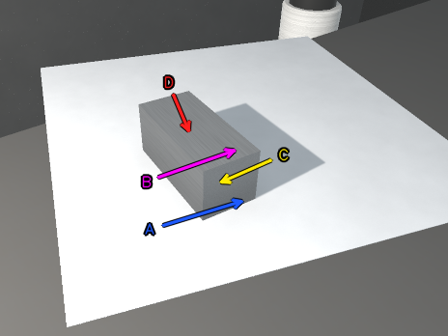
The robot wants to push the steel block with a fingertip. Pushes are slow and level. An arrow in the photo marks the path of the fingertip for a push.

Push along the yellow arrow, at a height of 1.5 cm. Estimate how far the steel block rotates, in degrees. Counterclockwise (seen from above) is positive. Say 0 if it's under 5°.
-29
